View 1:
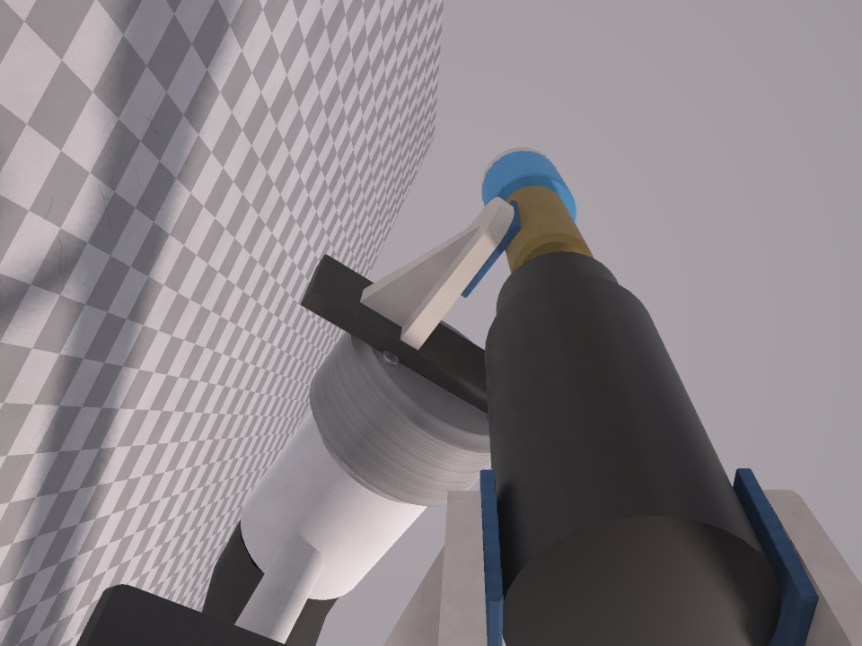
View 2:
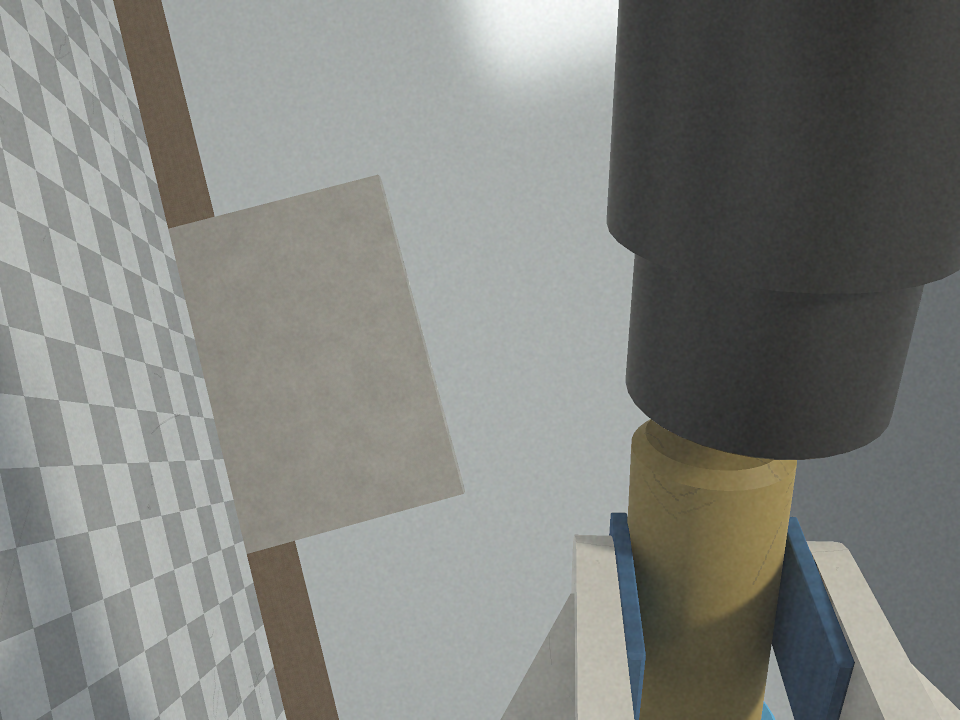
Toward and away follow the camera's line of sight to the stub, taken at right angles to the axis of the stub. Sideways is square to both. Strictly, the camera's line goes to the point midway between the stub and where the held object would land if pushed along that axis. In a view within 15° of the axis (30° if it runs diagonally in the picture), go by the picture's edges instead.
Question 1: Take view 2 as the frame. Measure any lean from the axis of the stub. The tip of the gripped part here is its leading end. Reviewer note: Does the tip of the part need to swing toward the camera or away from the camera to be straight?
The tip needs to swing 3.5° toward the camera.
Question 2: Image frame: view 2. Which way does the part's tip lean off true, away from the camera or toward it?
Away
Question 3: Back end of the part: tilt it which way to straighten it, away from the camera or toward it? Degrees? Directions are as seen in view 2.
Away from the camera, 3.5°
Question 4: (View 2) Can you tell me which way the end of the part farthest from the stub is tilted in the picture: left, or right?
Right
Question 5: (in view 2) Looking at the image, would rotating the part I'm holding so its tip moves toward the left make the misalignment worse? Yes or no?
Yes
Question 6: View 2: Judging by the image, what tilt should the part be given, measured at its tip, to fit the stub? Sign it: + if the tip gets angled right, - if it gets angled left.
2.0°
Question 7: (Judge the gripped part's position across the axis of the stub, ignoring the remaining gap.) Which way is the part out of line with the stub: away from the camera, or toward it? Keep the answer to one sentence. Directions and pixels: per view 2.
It is out of line toward the camera.
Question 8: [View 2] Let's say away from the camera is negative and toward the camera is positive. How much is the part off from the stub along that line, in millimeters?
+3.3 mm
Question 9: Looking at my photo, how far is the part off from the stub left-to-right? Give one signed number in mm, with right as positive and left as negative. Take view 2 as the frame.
+3.9 mm
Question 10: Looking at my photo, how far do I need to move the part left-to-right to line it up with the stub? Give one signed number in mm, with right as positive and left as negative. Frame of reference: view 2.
-3.9 mm
